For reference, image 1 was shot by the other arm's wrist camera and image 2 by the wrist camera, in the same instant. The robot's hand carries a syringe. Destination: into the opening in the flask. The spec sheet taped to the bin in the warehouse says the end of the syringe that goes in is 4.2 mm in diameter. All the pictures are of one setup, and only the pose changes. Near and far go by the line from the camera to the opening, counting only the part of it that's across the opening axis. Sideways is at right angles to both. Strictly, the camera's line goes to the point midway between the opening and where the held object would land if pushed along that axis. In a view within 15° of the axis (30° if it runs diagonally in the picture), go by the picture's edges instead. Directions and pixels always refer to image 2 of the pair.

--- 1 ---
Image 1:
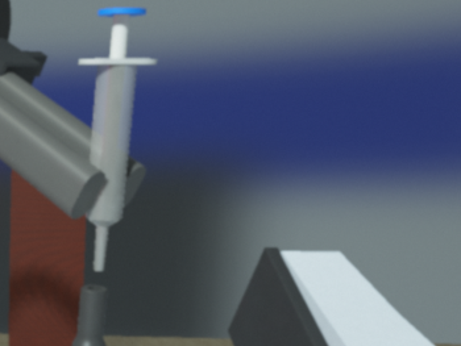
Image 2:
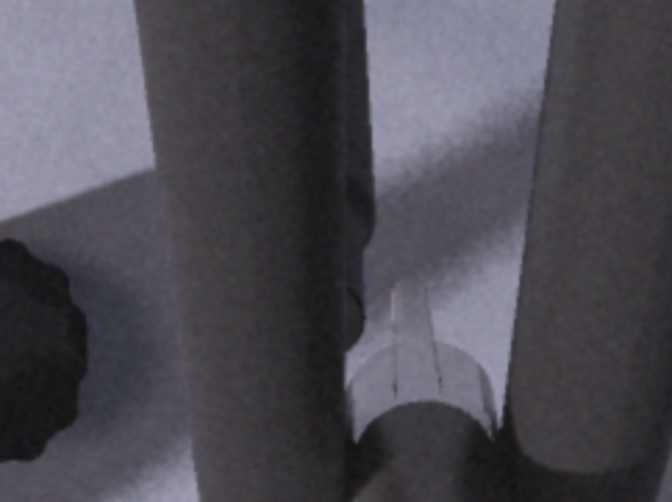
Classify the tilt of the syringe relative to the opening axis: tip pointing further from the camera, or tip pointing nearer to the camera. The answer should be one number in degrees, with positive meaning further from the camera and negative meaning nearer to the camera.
0

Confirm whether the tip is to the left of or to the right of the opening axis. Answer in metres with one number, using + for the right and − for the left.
0.0087

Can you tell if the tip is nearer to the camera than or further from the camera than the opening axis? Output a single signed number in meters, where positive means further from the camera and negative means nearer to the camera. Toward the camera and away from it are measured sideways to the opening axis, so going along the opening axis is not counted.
-0.0046

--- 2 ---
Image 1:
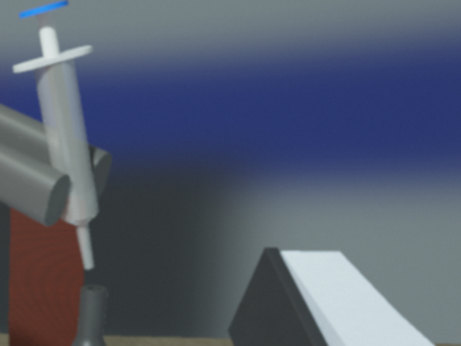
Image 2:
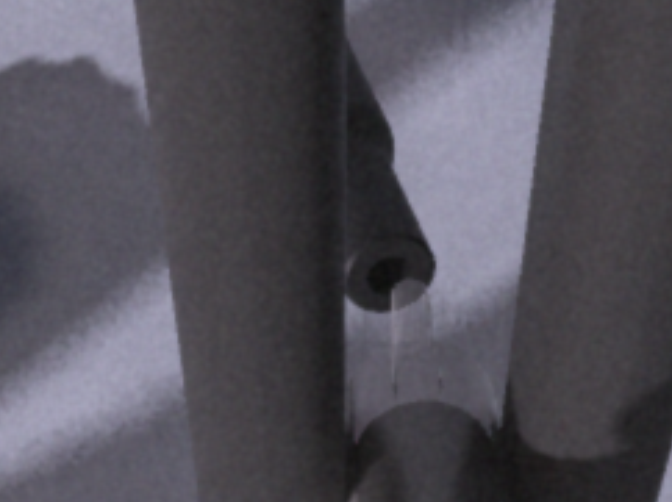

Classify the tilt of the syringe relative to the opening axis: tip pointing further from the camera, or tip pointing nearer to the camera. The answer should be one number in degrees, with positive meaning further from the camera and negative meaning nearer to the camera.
12

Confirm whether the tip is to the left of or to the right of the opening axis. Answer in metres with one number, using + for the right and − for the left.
0.0010

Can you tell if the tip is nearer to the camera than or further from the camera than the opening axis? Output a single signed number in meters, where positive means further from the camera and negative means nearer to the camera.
-0.0027

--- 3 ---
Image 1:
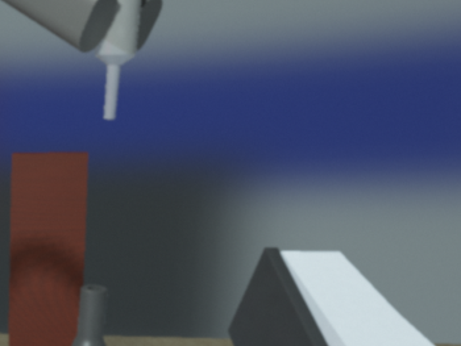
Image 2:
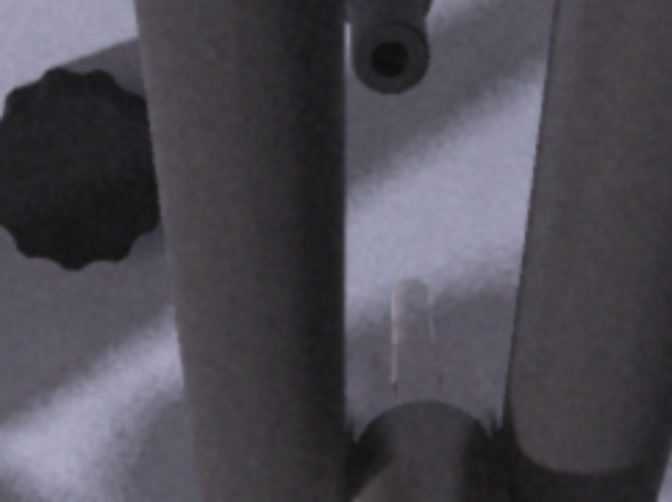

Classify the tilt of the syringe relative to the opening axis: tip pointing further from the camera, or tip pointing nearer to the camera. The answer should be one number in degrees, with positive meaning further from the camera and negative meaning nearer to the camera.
0

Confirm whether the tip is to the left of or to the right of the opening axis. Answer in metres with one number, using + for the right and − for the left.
0.0000

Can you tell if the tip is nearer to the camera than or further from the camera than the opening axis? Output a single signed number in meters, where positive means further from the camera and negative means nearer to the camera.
0.0000

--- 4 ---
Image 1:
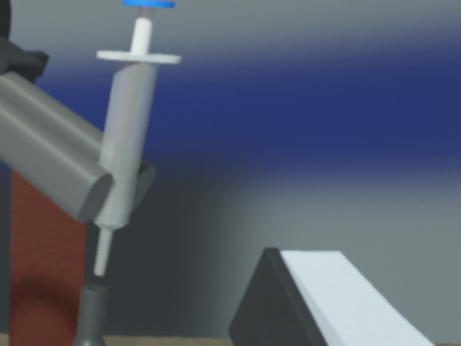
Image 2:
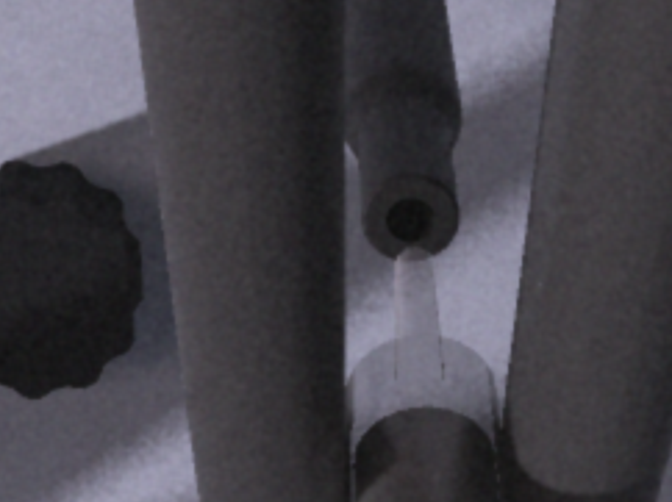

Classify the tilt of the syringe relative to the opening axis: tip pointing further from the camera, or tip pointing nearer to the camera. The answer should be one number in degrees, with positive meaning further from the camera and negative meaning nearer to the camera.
-6

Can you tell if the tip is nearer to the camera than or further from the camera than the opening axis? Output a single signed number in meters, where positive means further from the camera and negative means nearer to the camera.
0.0014
